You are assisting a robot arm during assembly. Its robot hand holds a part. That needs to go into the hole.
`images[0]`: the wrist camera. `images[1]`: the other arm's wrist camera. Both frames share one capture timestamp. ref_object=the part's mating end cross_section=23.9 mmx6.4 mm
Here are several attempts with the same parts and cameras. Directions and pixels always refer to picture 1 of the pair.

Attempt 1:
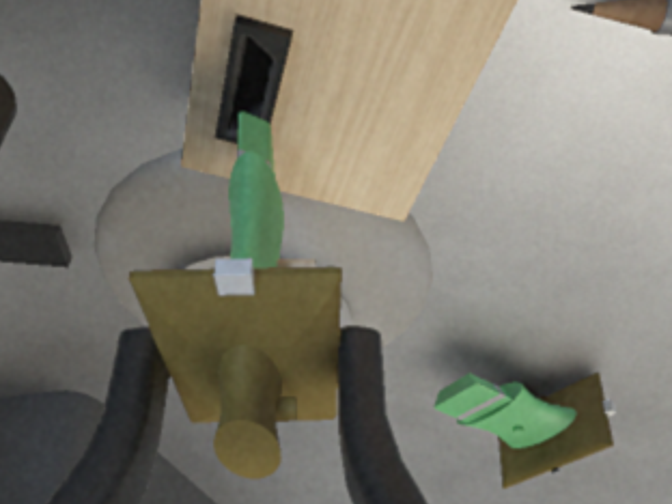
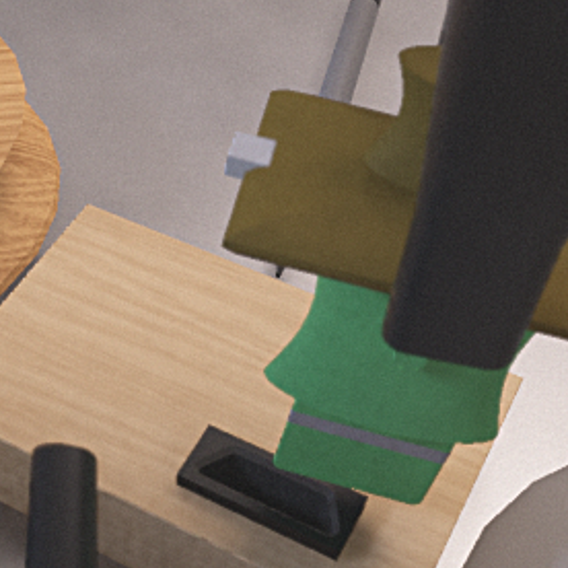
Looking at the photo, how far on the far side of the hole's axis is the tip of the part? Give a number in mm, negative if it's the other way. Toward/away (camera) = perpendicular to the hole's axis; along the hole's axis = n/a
10

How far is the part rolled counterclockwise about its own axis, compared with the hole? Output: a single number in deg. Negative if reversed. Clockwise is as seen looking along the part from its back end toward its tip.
15

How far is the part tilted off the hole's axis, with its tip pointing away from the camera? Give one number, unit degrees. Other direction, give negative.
-4
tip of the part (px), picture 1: (259, 152)
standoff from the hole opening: 6 mm

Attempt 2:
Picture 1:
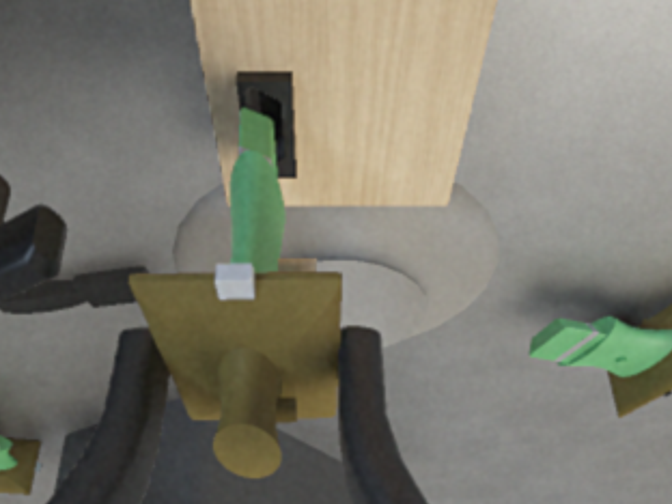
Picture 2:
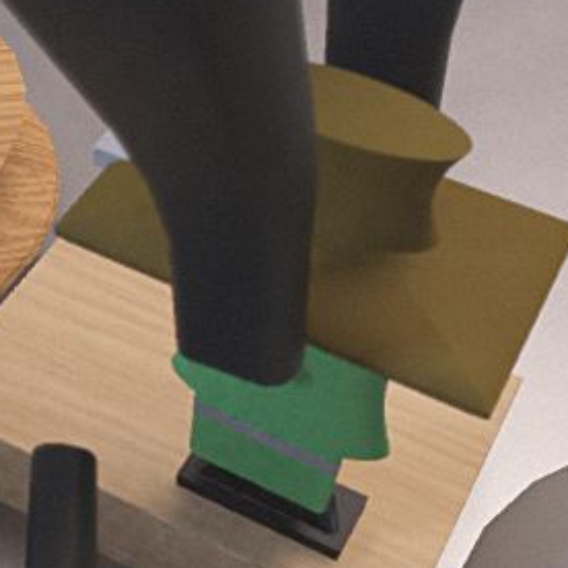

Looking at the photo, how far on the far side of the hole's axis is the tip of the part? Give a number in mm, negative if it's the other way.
-1

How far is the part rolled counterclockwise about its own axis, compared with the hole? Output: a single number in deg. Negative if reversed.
0

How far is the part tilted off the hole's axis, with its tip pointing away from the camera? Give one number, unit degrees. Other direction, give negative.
-1
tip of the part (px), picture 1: (260, 147)
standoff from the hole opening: 6 mm
